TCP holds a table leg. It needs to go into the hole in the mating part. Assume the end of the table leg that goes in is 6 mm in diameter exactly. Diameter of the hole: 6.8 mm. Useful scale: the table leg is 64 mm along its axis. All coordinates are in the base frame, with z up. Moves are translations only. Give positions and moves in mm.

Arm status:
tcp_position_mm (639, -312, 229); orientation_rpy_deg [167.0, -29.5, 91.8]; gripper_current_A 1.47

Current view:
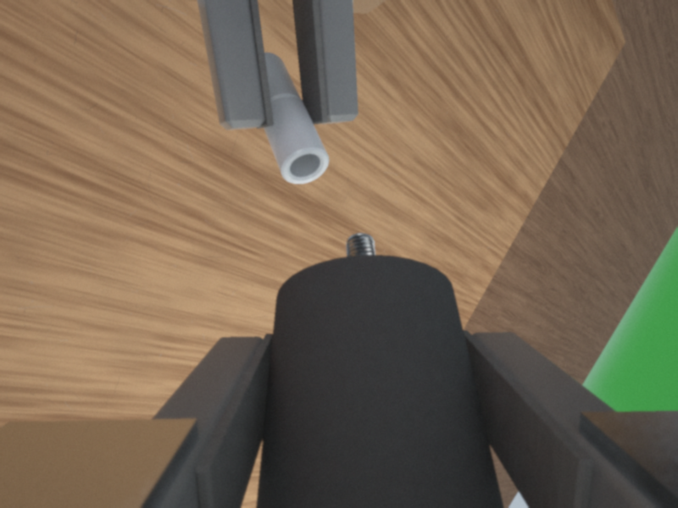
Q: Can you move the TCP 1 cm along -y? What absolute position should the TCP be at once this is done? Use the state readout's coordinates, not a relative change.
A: (639, -322, 229)
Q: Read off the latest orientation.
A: [167.0, -29.5, 91.8]
